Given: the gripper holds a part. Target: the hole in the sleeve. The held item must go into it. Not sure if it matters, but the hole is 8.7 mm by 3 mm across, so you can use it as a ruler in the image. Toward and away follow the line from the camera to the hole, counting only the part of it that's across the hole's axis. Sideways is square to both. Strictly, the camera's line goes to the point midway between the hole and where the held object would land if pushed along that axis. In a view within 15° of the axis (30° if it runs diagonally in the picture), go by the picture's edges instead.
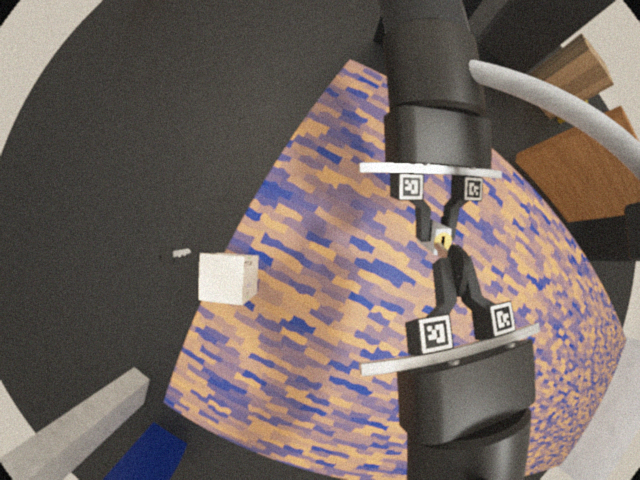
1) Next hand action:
Tilt the part's rear end 6° up in the image and 8° away from the camera, pivoting on its leading end. Shift the part 4.6 mm up in the image and 3.5 mm away from the camera. Then guide it straight in.
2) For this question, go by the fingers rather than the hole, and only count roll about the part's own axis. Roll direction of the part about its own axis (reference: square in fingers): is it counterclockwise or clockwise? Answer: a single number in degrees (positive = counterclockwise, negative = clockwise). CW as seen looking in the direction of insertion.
0
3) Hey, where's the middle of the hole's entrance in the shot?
[442, 242]
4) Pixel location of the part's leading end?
[436, 246]
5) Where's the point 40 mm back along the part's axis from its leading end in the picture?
[457, 272]
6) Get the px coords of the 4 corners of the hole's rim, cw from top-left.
[441, 236], [445, 235], [444, 248], [440, 248]
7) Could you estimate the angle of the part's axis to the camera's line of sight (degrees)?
27°
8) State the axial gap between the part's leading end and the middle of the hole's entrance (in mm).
0.9 mm
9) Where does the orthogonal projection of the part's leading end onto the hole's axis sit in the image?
[443, 242]
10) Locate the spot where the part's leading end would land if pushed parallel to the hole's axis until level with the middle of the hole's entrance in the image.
[435, 245]
